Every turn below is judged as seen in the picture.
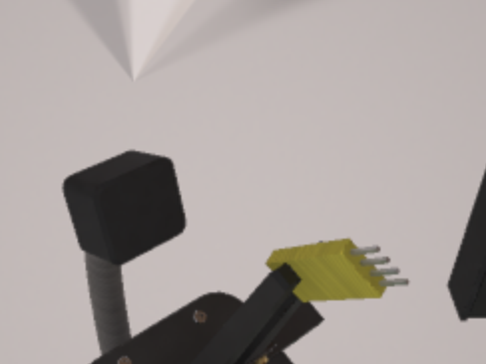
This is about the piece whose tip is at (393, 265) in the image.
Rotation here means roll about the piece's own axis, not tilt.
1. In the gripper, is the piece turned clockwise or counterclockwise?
Counterclockwise
